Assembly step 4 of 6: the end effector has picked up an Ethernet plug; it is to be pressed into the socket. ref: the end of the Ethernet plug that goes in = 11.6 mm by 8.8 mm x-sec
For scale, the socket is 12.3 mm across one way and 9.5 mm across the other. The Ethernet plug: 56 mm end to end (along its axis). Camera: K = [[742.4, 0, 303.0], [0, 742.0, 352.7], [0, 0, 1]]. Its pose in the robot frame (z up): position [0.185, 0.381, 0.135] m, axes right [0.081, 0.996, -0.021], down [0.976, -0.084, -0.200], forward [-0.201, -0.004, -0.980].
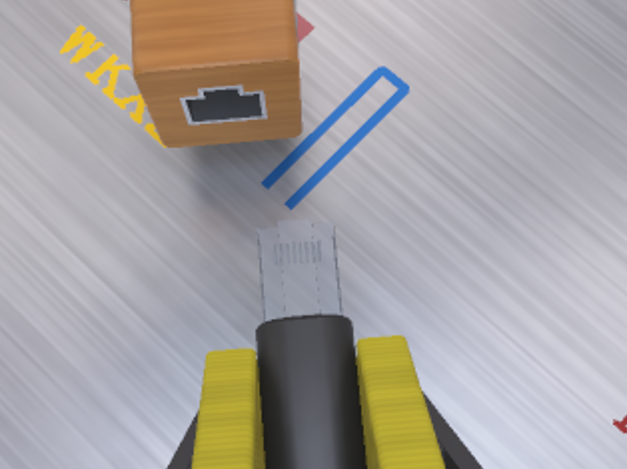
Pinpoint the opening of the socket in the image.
(224, 108)
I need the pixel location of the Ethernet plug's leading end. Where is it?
(295, 232)
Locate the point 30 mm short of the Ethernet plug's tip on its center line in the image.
(312, 424)
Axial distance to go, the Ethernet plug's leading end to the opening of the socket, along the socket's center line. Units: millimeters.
26 mm
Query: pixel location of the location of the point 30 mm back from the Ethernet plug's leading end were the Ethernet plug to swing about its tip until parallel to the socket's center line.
(311, 424)
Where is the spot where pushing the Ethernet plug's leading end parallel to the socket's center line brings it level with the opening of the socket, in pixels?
(282, 79)
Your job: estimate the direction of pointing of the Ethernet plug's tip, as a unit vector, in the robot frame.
[-1.00, 0.00, 0.00]
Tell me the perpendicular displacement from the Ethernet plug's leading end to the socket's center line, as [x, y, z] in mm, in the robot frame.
[0.0, -10.3, -7.2]
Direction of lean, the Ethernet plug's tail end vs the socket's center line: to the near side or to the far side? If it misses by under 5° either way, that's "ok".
ok
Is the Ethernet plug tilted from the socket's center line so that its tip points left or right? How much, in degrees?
0°
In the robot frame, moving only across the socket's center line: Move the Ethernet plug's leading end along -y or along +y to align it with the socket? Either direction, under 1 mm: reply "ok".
-y
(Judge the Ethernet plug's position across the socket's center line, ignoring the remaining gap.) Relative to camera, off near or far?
Near
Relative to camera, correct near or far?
Far
